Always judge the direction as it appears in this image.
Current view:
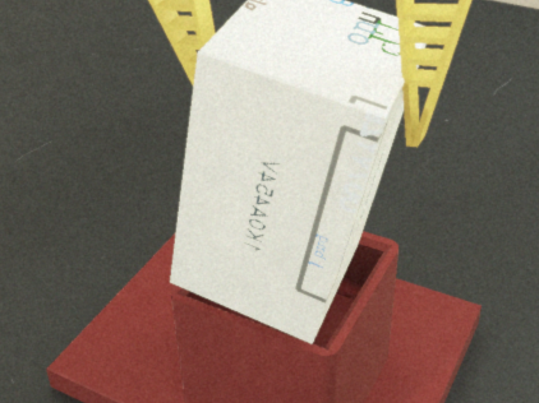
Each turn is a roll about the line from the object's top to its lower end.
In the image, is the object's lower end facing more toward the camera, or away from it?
away
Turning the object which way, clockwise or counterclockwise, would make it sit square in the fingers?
clockwise
